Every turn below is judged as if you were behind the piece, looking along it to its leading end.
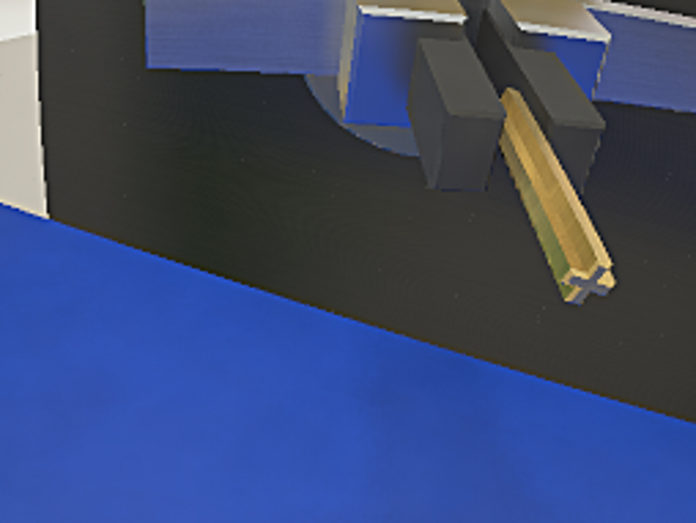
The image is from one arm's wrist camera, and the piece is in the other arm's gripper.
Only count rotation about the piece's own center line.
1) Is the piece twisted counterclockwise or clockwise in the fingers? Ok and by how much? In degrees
Counterclockwise, 17 degrees

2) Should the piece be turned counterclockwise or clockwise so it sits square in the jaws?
Clockwise
